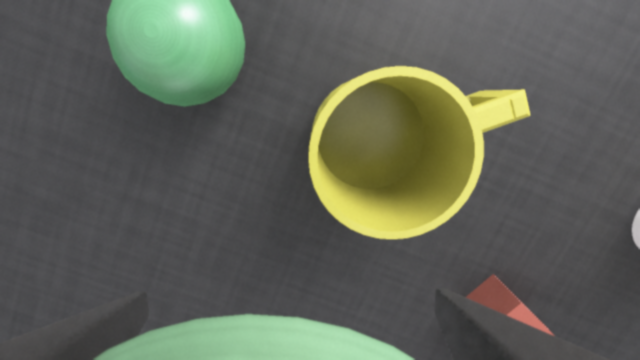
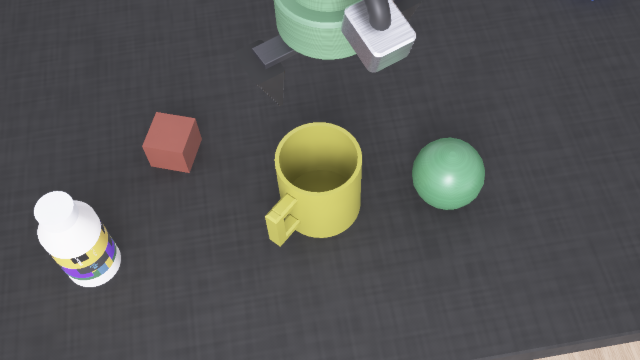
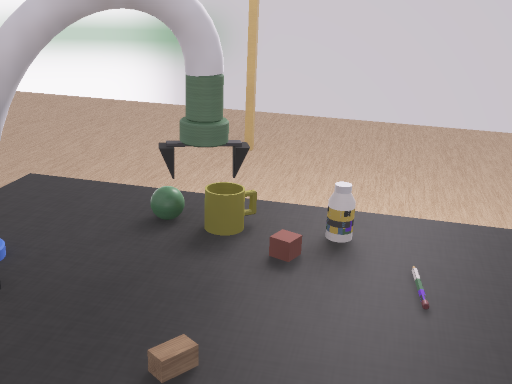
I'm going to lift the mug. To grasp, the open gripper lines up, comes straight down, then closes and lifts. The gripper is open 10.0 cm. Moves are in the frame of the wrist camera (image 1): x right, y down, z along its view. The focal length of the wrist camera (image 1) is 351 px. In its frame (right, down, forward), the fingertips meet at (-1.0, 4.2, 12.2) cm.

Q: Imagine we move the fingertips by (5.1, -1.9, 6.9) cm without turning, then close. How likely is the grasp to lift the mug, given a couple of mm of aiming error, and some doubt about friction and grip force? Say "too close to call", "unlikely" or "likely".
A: unlikely

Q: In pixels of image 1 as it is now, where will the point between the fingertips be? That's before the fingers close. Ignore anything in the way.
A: (395, 222)
